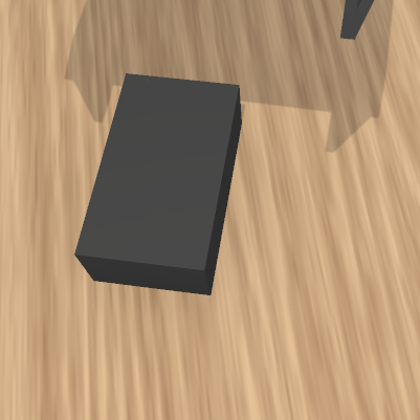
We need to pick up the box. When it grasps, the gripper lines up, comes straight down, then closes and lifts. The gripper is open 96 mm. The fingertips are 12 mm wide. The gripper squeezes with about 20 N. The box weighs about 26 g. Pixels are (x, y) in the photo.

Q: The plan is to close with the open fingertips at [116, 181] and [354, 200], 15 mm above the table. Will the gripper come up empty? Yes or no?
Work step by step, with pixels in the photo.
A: Way in: a finger hits the box at [104, 153].
Answer: Yes
